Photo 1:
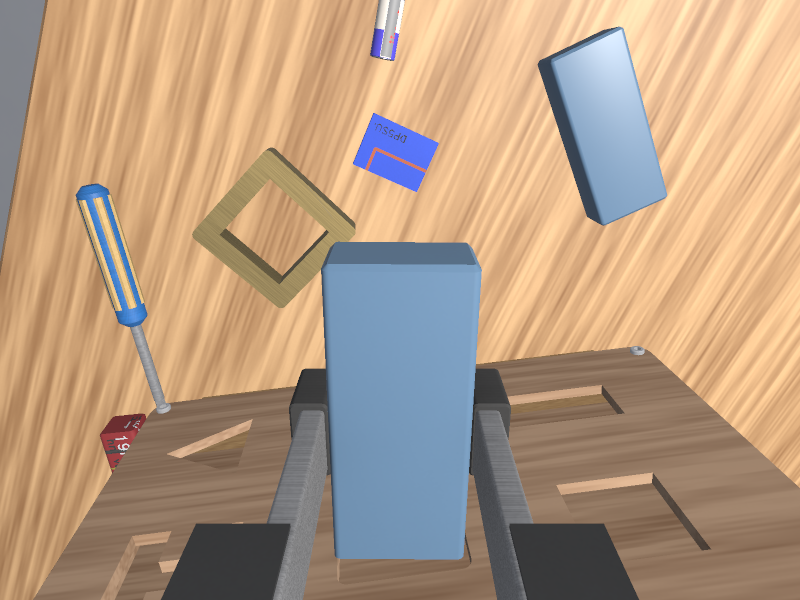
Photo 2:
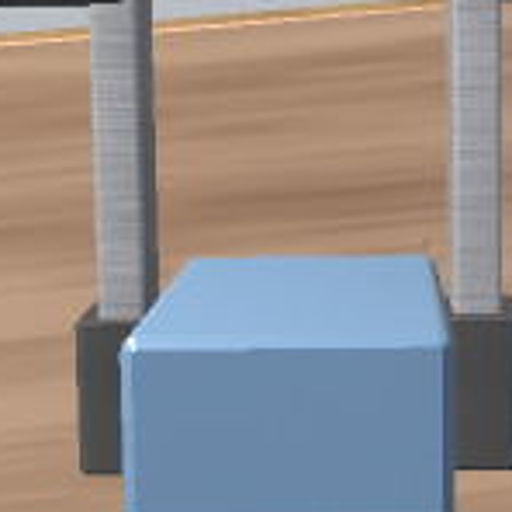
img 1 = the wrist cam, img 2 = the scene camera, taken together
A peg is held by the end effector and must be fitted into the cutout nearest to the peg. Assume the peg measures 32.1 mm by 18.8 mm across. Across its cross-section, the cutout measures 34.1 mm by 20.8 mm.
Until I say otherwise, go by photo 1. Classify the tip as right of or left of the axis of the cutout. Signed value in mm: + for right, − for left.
-0.4
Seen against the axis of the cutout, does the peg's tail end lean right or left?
Right
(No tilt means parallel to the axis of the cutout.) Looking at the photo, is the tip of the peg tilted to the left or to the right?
To the left.
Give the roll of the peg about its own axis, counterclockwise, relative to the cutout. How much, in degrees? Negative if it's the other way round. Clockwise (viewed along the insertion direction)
-4
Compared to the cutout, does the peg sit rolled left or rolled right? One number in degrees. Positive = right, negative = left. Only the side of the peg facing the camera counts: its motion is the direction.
-4
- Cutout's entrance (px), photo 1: (402, 543)
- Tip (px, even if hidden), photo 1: (399, 533)
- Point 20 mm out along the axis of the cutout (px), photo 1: (394, 483)
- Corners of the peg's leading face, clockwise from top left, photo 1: (345, 511), (452, 511), (458, 559), (339, 558)
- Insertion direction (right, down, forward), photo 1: [0.10, 0.92, 0.37]
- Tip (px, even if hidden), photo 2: (312, 328)
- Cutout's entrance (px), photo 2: (306, 326)
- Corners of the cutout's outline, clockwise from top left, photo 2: (168, 258), (430, 233), (442, 392), (184, 418)
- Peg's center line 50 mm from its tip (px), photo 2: (298, 390)
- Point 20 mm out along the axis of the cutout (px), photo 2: (318, 346)
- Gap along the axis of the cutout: 3.7 mm
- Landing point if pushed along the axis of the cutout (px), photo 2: (310, 324)
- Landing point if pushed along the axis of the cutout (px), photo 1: (400, 544)
